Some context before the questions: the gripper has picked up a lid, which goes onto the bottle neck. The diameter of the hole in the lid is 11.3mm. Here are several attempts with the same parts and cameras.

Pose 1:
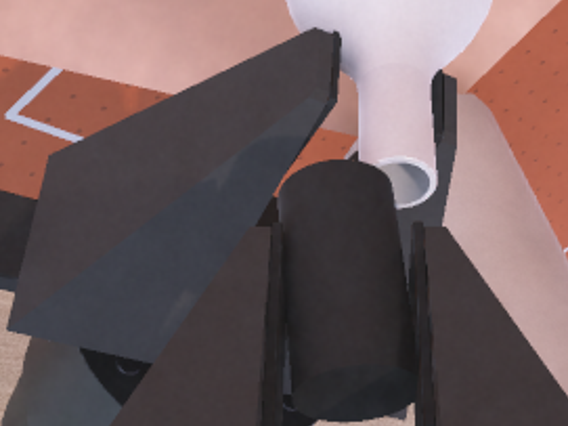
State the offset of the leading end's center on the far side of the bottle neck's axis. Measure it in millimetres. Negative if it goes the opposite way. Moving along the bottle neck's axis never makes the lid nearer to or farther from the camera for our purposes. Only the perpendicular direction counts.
1
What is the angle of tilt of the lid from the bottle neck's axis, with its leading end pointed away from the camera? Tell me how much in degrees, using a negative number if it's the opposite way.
-5
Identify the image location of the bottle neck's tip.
x=398, y=184
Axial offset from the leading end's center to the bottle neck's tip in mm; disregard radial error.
1 mm

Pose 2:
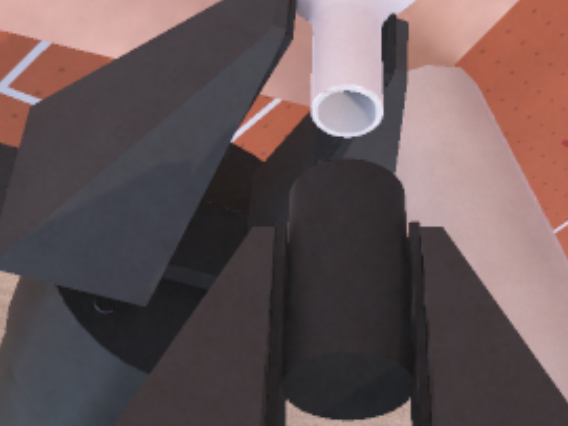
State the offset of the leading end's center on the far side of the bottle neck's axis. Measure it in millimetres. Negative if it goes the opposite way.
0
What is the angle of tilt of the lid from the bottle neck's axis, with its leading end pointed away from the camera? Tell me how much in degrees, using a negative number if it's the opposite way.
0
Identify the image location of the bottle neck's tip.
x=347, y=112
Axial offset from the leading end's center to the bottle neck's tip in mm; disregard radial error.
16 mm

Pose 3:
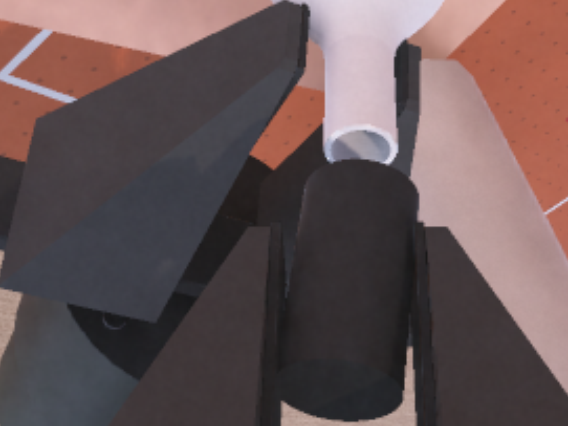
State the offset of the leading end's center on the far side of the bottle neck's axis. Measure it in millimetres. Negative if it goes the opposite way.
-3
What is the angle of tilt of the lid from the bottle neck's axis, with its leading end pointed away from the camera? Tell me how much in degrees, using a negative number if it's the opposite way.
0
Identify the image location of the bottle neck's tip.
x=360, y=150
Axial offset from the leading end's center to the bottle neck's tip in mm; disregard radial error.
11 mm

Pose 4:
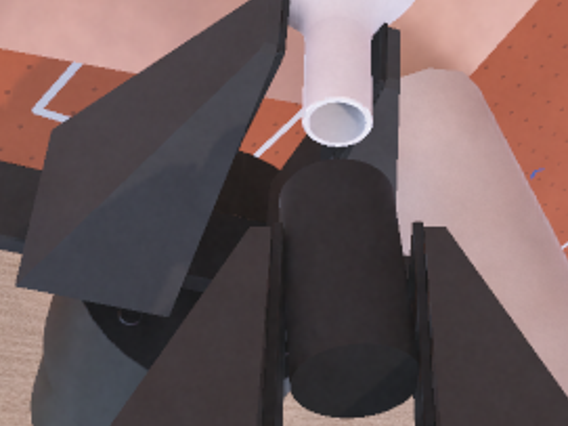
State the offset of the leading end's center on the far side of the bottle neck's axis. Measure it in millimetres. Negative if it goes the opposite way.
-4
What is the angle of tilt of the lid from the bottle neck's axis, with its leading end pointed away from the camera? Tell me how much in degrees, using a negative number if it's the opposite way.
3
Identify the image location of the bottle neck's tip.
x=337, y=123
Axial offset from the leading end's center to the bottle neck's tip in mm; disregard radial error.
19 mm

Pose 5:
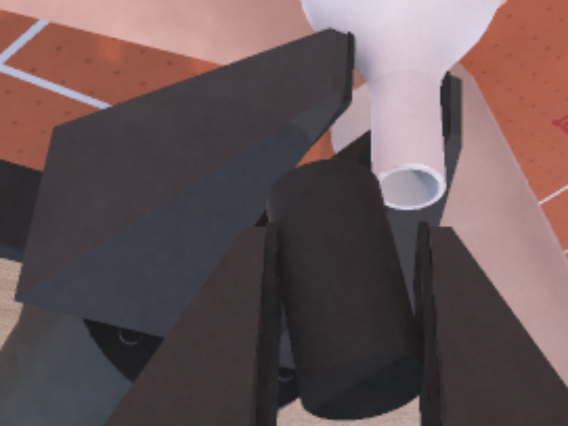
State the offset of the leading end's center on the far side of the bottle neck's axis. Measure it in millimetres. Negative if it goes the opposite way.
-6
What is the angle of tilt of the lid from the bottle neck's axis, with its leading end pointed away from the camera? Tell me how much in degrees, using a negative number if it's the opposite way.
1
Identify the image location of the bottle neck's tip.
x=409, y=188
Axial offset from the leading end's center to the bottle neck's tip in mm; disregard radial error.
5 mm

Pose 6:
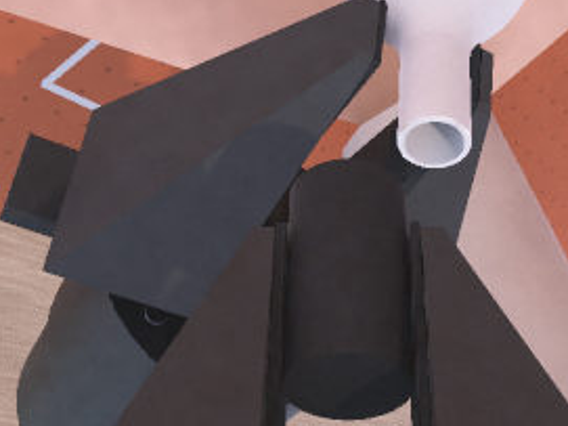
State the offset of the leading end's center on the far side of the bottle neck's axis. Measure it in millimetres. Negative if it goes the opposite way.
0
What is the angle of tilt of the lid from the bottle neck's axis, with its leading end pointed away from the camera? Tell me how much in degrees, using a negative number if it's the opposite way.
-1
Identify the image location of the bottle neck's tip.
x=434, y=143
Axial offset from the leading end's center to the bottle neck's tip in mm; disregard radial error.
11 mm

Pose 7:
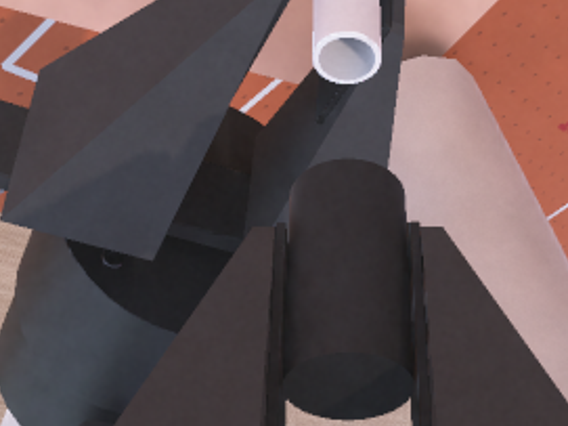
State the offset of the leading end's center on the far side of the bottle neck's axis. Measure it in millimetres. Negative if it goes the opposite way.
0
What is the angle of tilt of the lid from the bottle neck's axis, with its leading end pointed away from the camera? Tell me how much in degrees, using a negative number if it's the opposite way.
0
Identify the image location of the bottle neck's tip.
x=346, y=59
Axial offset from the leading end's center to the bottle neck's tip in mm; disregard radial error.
28 mm

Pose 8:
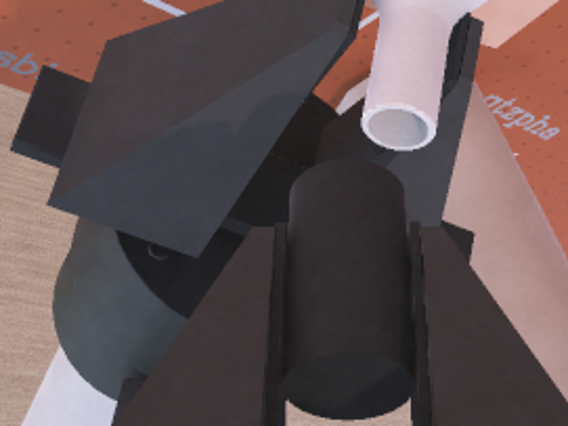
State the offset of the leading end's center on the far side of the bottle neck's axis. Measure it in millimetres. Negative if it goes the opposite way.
1
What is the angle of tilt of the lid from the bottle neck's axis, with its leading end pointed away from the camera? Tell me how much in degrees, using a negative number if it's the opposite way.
8
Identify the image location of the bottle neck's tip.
x=398, y=128
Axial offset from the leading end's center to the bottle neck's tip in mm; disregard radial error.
12 mm
